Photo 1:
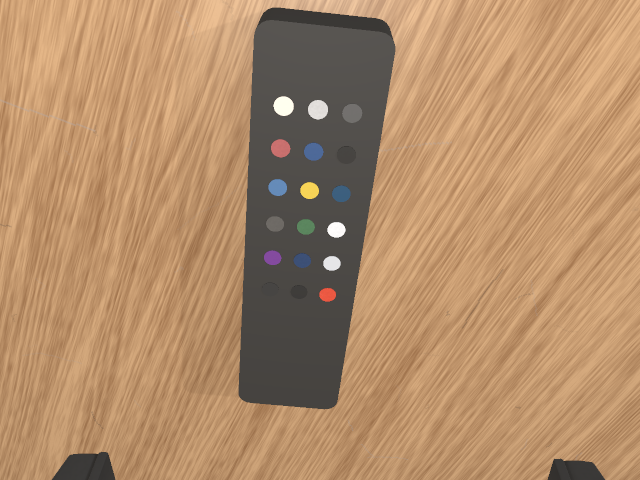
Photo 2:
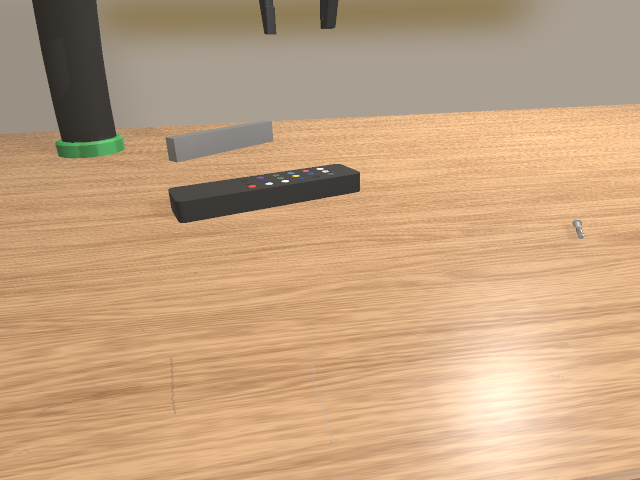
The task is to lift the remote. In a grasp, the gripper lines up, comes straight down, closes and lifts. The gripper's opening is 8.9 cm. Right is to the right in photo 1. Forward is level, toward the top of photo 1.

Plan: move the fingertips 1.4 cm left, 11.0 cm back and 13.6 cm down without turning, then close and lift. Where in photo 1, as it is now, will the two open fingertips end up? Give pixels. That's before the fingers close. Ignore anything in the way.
[208, 376] and [391, 378]

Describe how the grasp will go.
It's held firmly, and lifts cleanly.

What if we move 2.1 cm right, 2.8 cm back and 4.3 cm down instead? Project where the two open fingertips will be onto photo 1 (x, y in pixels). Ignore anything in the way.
[248, 402] and [560, 406]

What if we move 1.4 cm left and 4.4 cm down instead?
[108, 325] and [445, 329]
